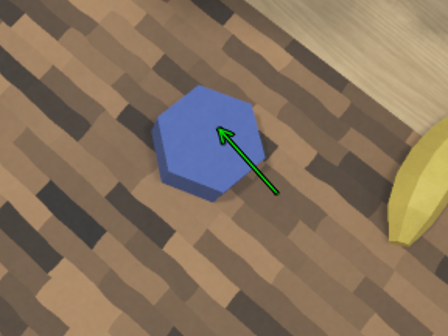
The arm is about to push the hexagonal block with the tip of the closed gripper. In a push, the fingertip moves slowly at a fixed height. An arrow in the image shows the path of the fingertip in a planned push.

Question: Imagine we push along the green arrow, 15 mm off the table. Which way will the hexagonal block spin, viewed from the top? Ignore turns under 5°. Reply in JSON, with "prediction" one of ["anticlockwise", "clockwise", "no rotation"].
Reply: {"prediction": "anticlockwise"}
